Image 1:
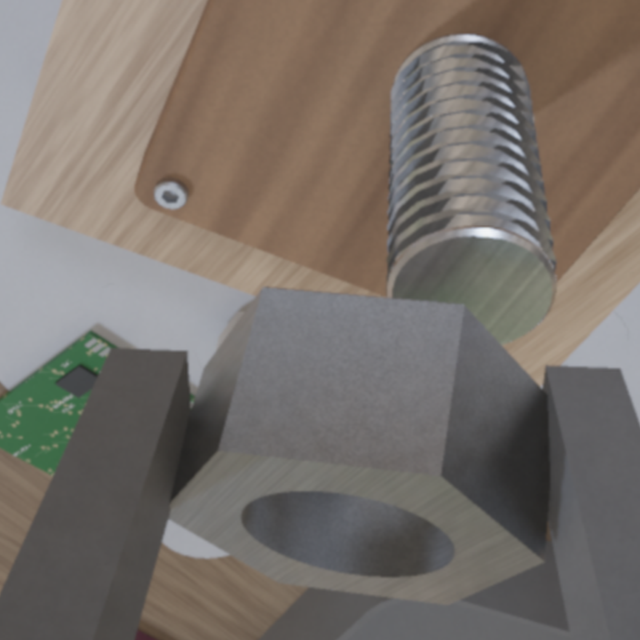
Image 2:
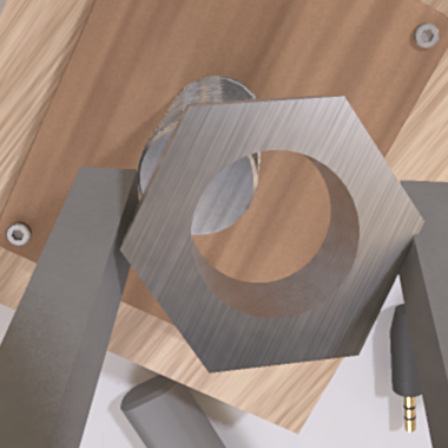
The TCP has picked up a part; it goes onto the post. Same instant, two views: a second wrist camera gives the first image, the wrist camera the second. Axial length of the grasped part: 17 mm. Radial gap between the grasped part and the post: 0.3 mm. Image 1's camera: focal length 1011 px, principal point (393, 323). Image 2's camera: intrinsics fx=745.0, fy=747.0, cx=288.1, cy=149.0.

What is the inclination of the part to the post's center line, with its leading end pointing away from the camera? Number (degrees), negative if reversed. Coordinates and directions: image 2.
12

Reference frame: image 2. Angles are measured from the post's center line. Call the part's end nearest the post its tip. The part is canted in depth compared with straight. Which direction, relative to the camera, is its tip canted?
Away from the camera

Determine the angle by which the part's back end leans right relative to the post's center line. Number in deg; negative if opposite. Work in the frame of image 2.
6

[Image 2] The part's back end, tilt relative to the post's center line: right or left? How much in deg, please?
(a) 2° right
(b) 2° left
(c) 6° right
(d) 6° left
c

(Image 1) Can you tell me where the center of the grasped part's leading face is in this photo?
(376, 382)

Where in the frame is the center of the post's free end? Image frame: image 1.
(471, 296)

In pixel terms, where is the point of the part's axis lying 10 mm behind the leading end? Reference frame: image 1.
(359, 470)

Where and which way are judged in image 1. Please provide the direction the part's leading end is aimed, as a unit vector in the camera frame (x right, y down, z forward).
[0.15, -0.83, 0.54]

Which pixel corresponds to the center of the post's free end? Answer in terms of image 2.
(196, 179)

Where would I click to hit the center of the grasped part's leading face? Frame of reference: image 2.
(260, 212)

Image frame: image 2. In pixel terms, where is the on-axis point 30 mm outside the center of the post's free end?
(170, 255)

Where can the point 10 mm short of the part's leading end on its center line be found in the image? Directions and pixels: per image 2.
(269, 224)

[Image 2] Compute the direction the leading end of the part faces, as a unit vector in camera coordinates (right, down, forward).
[-0.15, -0.08, 0.99]

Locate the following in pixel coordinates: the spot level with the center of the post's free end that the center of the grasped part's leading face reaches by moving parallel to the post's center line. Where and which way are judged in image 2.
(262, 182)

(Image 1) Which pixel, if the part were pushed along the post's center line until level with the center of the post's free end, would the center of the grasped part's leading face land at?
(379, 291)

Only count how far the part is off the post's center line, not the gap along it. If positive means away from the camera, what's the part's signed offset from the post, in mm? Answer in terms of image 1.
-1 mm

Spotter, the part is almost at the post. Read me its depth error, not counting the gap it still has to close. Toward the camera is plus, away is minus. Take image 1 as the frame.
+1 mm
